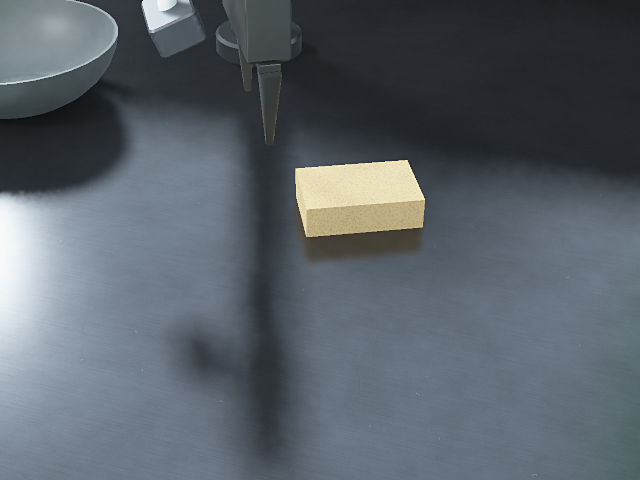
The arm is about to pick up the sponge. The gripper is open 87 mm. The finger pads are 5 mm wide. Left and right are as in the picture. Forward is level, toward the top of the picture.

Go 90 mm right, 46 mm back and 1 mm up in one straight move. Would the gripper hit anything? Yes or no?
No
